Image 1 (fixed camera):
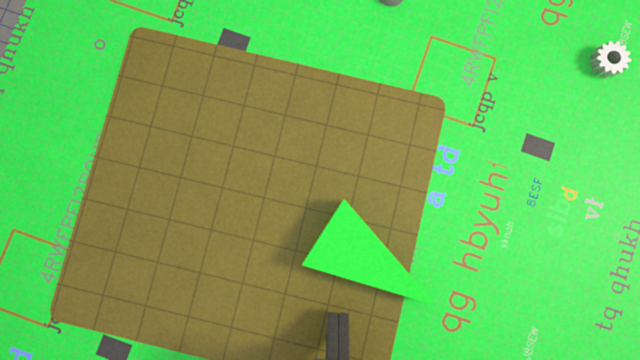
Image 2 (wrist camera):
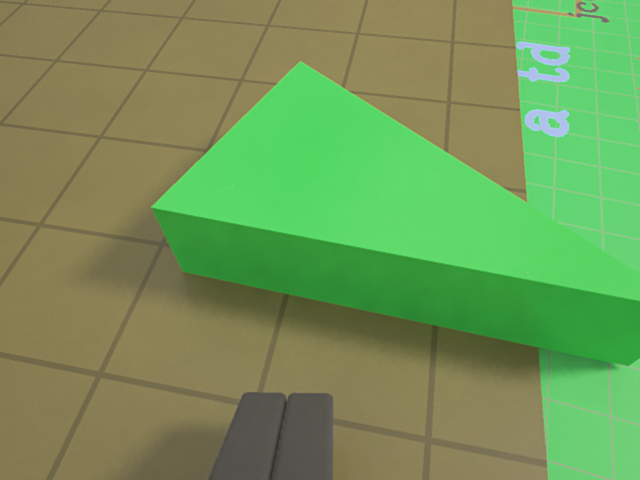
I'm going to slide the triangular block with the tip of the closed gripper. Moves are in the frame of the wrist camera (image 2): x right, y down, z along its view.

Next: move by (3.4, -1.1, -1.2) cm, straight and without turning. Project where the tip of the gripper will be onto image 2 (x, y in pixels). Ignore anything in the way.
(456, 411)

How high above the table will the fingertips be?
2.6 cm

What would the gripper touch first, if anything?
Nothing
